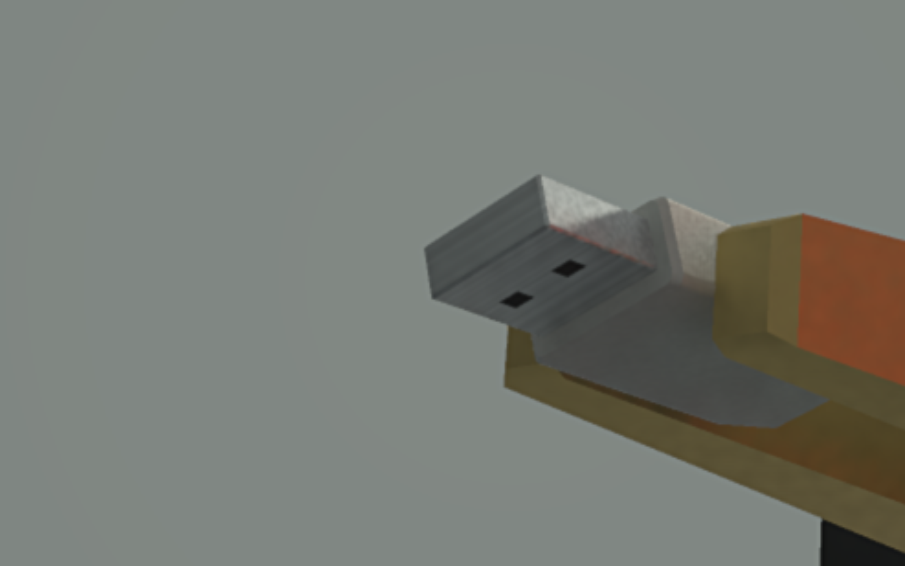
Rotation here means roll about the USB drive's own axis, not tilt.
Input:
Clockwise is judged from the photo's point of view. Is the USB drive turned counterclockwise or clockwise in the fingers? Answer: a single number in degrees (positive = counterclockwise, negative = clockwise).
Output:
+19
